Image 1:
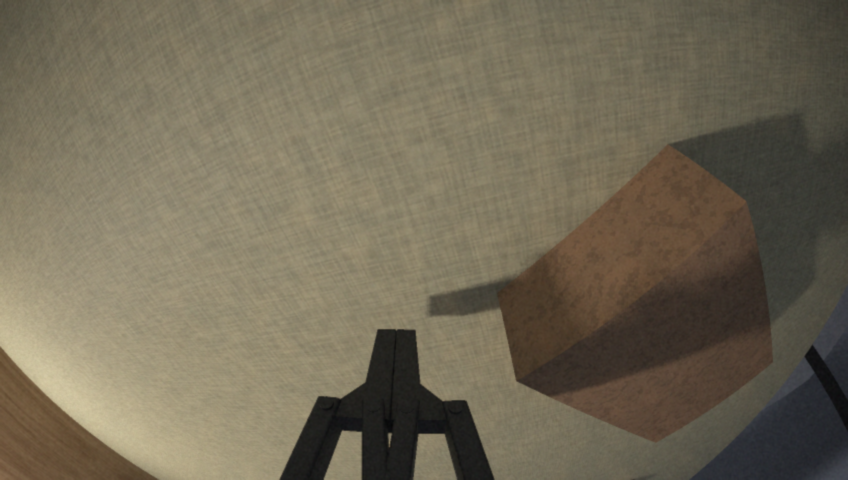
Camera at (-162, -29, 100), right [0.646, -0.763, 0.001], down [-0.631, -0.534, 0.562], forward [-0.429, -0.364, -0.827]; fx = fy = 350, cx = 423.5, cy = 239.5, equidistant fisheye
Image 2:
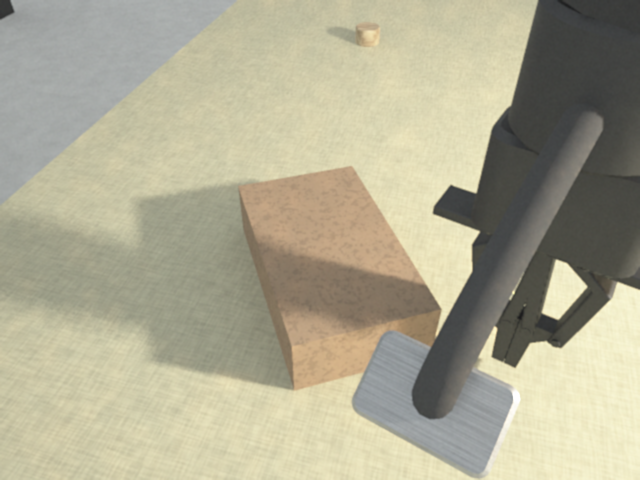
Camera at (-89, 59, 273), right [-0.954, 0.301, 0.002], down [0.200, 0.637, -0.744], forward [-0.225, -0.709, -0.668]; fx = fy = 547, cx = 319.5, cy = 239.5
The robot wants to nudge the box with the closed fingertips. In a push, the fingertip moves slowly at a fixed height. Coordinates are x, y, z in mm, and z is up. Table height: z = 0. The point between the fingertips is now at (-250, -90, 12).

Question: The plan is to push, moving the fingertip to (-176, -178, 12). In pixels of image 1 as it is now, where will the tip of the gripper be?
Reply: (653, 325)

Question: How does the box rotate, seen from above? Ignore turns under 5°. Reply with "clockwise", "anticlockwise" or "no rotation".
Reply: clockwise
